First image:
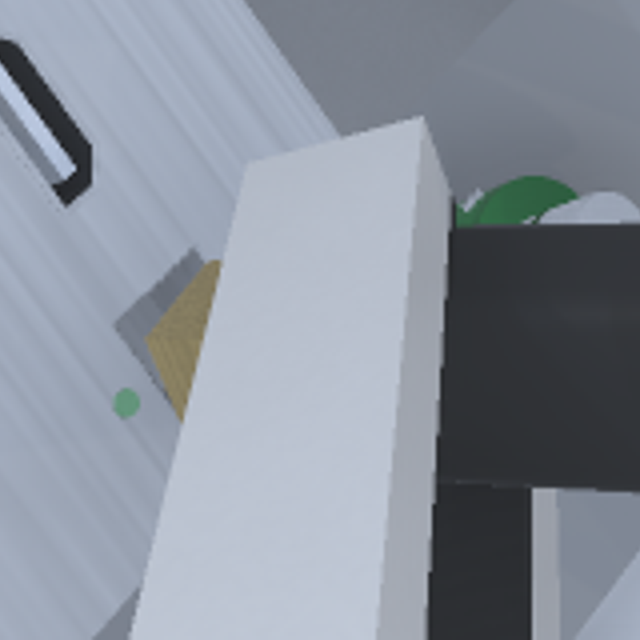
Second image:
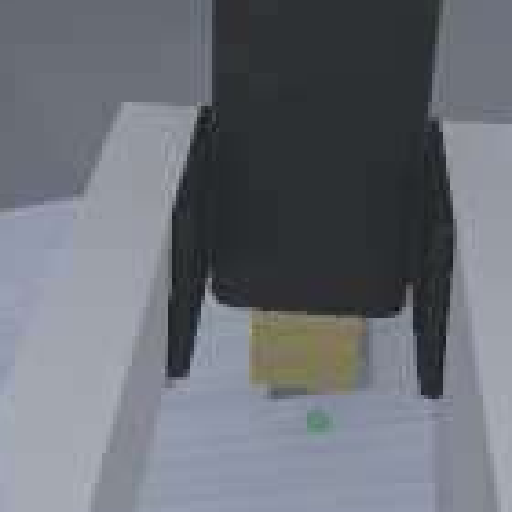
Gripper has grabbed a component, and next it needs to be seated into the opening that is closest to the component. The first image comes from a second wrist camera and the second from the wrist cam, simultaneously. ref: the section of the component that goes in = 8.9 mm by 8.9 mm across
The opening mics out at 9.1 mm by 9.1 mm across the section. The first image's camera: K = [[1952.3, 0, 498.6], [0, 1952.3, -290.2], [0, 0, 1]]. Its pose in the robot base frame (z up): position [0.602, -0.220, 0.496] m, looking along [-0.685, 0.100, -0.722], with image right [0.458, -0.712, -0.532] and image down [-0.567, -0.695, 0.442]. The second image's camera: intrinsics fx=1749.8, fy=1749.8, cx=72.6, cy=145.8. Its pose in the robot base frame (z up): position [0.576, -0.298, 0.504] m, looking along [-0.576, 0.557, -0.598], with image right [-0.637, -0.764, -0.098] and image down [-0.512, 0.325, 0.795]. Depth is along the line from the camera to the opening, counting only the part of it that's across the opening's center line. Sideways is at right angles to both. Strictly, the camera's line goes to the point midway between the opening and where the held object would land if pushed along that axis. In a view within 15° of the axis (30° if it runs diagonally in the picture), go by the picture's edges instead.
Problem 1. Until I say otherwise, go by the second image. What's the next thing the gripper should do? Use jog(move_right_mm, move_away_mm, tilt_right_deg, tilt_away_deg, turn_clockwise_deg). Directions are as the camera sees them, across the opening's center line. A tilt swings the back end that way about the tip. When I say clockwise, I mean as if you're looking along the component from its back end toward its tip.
jog(1.3, 2.1, -23, -1, 0)
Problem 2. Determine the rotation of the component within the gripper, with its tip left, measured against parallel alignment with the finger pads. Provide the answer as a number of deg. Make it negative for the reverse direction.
0.0
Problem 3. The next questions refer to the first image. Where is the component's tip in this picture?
[194, 347]
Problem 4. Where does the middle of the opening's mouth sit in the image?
[192, 333]
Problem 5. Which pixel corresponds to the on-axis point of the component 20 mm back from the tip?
[425, 352]
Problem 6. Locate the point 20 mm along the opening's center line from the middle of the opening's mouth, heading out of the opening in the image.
[343, 293]
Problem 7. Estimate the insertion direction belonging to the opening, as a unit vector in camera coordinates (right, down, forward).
[-0.63, 0.36, 0.69]
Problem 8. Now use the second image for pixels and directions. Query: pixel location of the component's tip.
[304, 350]
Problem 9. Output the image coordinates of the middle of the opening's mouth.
[319, 346]
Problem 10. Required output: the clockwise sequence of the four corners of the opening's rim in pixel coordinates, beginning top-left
[272, 309], [368, 295], [368, 384], [269, 397]
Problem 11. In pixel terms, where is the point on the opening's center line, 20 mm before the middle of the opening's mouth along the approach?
[243, 223]
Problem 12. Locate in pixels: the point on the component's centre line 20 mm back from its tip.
[314, 183]
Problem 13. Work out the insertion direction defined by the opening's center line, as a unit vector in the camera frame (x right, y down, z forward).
[0.41, 0.58, 0.71]
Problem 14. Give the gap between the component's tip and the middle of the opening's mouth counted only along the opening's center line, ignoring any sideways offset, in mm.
3.5 mm
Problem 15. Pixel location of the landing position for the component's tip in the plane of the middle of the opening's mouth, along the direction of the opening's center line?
[317, 370]
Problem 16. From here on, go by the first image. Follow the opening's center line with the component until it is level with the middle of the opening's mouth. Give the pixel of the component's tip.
[170, 354]
